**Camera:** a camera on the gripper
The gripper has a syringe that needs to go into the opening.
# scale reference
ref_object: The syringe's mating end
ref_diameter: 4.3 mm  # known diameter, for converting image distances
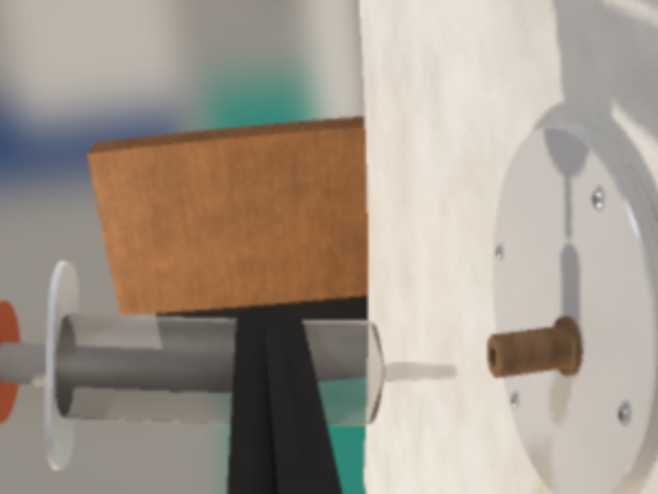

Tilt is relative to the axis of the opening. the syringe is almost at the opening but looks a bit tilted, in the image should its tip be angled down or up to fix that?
its tip should be angled up.

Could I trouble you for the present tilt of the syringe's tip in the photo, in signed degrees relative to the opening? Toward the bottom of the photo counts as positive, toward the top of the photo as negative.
+5.3°

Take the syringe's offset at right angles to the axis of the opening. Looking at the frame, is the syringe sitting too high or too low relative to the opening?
Too low

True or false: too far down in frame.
True

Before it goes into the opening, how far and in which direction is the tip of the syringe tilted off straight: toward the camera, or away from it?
6.0° away from the camera

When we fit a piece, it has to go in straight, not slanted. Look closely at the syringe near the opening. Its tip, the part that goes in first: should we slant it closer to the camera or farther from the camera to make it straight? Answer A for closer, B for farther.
A

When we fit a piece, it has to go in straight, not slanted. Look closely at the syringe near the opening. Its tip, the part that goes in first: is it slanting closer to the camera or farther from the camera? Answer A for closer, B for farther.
B
